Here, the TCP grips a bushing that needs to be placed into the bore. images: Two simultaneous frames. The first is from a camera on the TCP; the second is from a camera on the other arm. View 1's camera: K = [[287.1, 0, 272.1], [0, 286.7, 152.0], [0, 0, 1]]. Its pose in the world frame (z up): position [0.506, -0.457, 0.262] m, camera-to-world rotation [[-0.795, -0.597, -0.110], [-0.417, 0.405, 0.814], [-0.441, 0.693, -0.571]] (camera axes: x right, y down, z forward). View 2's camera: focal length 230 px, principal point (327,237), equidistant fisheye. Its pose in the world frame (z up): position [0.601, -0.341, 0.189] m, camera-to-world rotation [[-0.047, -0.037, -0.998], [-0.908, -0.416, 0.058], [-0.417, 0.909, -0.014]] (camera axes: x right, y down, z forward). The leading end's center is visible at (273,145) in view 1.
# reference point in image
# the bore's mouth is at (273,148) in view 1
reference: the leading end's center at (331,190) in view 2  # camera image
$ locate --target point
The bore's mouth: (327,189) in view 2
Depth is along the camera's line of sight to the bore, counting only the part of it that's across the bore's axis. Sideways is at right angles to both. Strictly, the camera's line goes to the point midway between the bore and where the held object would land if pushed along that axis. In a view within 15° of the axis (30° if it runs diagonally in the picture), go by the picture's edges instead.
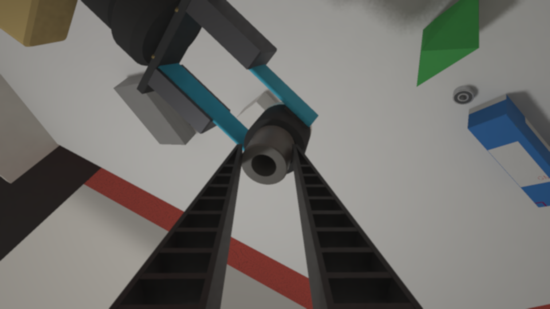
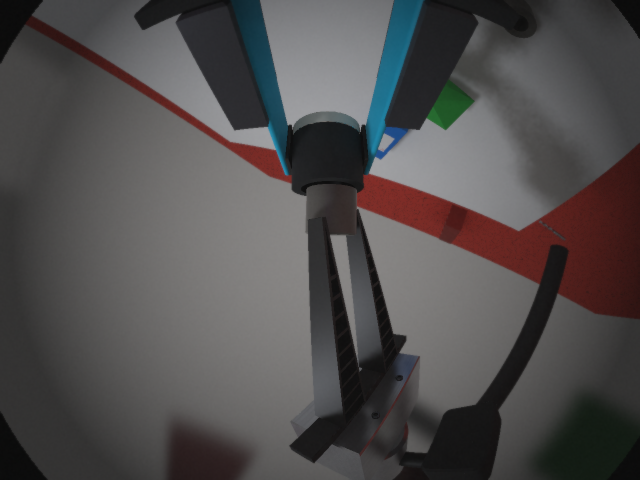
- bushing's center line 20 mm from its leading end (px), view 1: (264,163)
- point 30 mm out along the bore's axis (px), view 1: (259,174)
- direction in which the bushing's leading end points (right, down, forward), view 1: [0.22, -0.49, 0.84]
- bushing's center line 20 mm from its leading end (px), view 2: (330,230)
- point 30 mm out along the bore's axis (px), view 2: (328,249)
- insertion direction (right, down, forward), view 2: [-0.02, -1.00, 0.06]
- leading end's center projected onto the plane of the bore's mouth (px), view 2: (331,188)
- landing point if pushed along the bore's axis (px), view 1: (273,144)
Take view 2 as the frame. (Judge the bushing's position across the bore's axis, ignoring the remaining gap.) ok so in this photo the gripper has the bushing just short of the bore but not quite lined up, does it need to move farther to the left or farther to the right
farther to the left
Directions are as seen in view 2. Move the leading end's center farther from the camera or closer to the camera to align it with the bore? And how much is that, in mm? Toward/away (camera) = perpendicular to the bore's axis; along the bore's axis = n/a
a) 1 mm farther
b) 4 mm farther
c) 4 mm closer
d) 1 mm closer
a
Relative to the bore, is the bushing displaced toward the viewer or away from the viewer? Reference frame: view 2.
Toward the viewer
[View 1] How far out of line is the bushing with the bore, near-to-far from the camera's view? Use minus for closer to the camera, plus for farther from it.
-2 mm
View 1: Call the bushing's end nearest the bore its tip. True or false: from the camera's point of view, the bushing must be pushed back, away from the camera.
True
